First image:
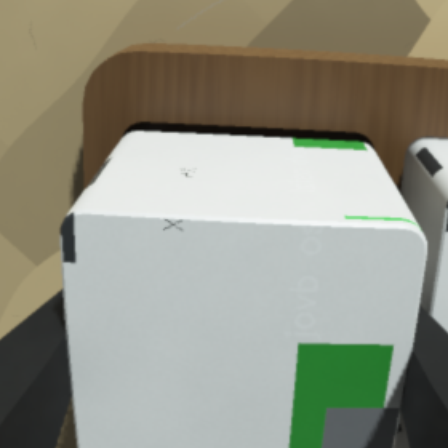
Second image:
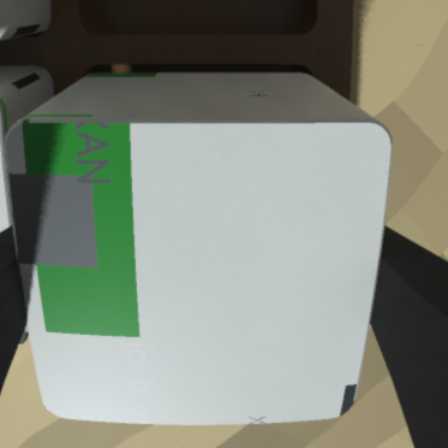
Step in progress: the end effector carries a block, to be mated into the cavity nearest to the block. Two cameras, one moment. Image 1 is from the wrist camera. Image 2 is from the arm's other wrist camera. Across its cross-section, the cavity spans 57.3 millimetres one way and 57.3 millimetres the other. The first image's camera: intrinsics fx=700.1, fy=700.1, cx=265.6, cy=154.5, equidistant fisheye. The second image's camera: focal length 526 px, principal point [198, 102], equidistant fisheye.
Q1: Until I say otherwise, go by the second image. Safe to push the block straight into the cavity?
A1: Yes. It's lined up and straight, so guide it straight in.
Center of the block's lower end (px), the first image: [242, 256]
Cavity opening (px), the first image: [243, 245]
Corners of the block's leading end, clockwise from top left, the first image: [118, 129], [378, 142], [352, 363], [123, 353]
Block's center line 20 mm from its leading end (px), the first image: [241, 297]
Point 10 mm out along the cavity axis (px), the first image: [242, 263]
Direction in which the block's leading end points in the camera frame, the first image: [-0.01, -0.27, 0.96]
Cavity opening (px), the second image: [198, 178]
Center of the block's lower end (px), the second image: [198, 189]
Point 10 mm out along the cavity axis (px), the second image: [198, 192]
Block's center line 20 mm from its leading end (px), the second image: [198, 223]
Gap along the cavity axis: 6.8 mm
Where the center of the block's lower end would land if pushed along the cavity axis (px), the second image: [198, 180]
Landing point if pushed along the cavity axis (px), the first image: [243, 244]
